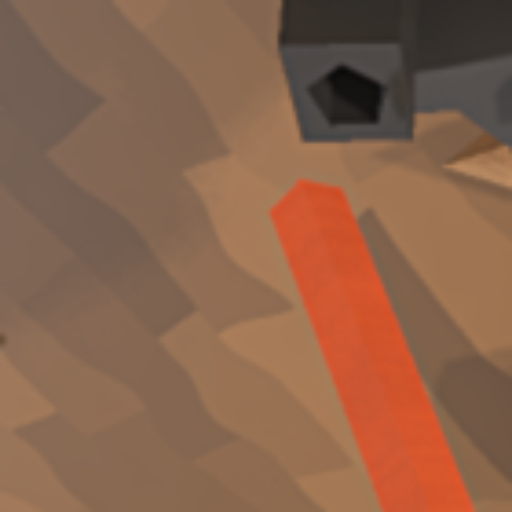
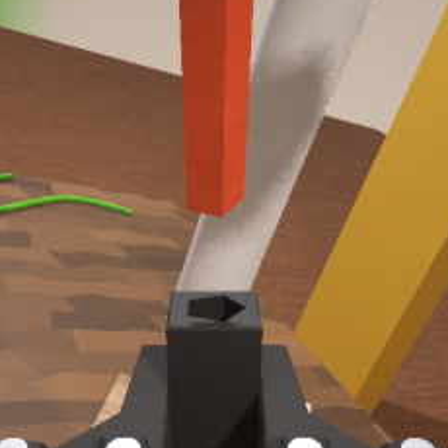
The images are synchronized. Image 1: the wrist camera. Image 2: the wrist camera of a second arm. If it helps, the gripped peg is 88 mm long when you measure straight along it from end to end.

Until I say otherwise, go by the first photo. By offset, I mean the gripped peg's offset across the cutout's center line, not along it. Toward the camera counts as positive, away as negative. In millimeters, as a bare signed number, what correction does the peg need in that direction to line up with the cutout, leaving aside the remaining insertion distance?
1.1

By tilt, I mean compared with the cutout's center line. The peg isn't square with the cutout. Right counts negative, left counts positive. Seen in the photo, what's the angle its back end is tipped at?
-20°

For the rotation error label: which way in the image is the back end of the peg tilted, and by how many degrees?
Right, 20°

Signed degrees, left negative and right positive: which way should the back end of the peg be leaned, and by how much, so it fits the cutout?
-20°

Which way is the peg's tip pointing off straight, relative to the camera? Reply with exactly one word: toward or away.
away

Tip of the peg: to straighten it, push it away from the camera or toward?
Toward

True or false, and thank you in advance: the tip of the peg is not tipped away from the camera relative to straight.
False

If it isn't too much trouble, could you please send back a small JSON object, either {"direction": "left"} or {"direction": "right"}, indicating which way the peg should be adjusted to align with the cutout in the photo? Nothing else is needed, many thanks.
{"direction": "right"}
